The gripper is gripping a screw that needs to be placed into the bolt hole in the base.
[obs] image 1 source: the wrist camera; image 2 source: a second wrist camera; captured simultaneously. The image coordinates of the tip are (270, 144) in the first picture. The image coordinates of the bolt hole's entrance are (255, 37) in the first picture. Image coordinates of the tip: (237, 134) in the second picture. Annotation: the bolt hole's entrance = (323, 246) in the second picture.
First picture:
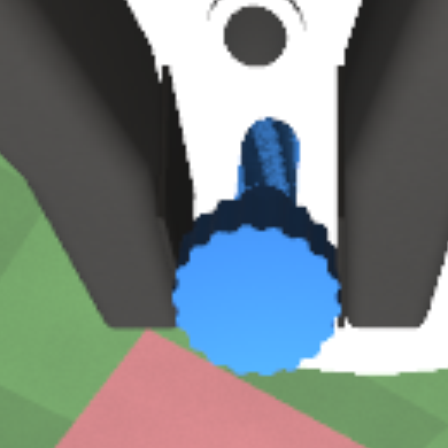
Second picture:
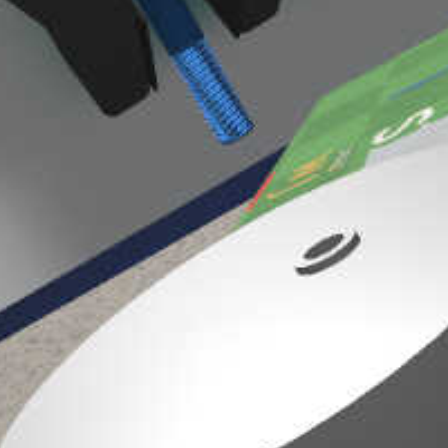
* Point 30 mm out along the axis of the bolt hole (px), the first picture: (242, 187)
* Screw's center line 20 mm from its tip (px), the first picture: (262, 238)
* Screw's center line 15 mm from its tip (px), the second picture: (187, 46)
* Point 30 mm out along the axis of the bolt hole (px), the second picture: (223, 79)
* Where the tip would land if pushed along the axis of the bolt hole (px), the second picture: (310, 255)
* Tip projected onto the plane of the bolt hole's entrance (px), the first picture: (277, 38)
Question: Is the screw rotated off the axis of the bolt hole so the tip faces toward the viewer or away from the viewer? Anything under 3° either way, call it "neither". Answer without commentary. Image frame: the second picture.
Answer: Away
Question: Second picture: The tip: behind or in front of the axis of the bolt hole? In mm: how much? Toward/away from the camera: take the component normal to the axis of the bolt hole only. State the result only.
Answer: In front, 0.5 mm
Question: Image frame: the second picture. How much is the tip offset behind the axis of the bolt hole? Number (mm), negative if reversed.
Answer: -0.5
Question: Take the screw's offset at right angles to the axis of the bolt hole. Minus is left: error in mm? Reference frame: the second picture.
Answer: -2.5 mm
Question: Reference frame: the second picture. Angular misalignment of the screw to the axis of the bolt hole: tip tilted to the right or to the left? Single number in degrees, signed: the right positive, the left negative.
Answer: -1.6
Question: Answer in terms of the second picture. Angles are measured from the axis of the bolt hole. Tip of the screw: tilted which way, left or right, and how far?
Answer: 1.6° to the left
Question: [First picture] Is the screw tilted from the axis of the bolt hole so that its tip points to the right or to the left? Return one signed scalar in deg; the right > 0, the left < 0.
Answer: 0.7
